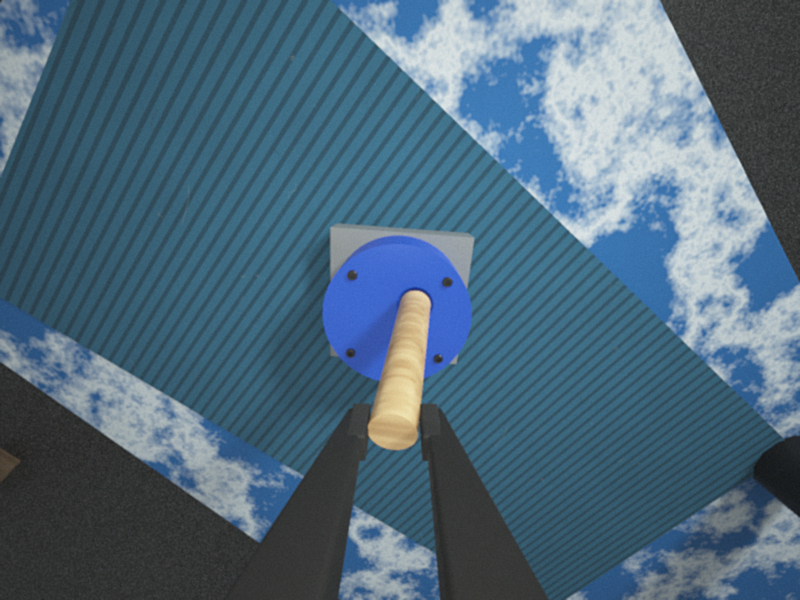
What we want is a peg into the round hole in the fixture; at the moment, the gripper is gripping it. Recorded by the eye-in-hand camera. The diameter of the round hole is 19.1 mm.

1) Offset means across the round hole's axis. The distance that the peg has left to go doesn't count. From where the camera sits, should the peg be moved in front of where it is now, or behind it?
behind

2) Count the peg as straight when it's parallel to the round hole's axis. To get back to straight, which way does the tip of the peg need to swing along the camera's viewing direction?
Away from the camera

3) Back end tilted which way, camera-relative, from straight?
Away from the camera.

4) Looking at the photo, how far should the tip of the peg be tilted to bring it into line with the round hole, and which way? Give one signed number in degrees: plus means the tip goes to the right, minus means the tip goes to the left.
-7.4°
